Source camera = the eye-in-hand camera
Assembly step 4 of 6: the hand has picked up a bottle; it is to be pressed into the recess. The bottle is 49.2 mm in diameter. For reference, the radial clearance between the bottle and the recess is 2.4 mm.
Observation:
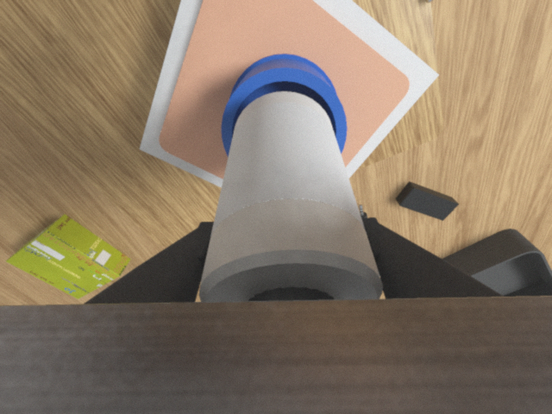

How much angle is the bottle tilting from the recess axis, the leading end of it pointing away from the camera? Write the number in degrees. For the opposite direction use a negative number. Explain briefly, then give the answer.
If it were straight, the bottle would be seen about 22° from end-on
It's seen about 31° from end-on
Its rear end leans 31 - 22 = 9° away from the camera, so its leading end points towards the camera
=> -9

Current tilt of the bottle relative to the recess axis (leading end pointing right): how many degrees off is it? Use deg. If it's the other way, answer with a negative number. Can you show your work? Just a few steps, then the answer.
Leading end at [283, 139]
50 mm back along its center line: [286, 211]
If it were straight, that would be at [284, 194]
The difference has a component of 2.0 px right
At about 2.79 px/mm, that's 2.0 / 2.79 = 0.7 mm
Its rear end leans asin(0.7 / 50) = 1° that way, so its leading end points left
=> -1
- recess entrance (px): [284, 138]
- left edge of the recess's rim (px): [232, 139]
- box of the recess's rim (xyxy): [232, 81, 336, 182]
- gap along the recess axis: 3.8 mm
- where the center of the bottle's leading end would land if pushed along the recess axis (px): [283, 136]
